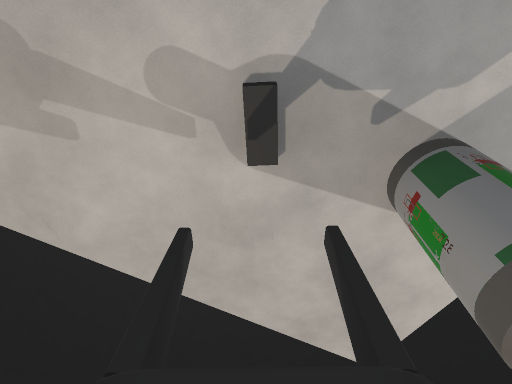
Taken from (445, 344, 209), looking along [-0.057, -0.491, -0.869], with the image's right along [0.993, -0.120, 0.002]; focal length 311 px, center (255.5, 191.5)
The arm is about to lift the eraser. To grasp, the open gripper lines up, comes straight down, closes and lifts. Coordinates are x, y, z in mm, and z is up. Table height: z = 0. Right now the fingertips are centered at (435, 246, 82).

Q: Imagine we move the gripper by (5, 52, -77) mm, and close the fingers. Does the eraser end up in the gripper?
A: Yes

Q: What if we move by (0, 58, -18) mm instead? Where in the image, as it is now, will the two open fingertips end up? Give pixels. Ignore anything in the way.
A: (171, 116) and (315, 113)
